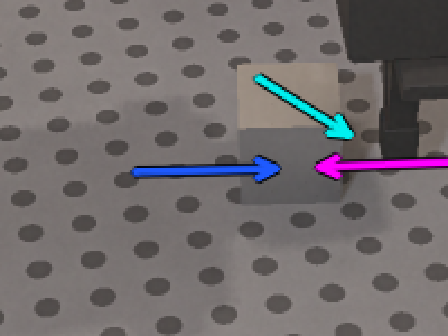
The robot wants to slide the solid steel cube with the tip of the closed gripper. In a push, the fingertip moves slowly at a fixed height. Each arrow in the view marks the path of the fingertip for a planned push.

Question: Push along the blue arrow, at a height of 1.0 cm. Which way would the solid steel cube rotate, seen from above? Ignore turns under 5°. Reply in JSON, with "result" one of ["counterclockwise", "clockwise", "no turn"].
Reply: {"result": "counterclockwise"}
